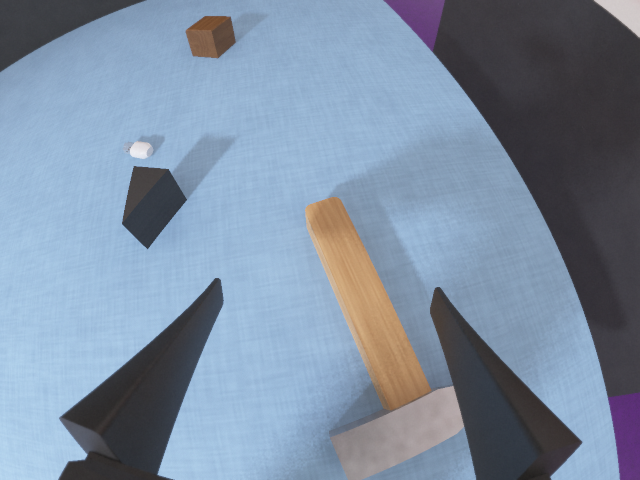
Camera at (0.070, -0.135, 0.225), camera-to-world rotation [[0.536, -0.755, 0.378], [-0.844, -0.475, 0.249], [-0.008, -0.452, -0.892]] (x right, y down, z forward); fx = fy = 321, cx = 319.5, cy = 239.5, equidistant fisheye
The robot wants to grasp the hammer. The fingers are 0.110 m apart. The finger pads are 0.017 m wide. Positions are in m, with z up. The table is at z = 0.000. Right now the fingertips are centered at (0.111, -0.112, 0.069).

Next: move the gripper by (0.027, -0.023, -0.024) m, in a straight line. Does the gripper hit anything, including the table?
No

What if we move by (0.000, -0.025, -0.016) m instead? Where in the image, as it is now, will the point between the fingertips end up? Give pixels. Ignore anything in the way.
(365, 328)

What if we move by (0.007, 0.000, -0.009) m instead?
(333, 291)

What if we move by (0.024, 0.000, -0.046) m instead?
(345, 287)

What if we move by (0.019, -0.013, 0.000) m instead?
(368, 279)
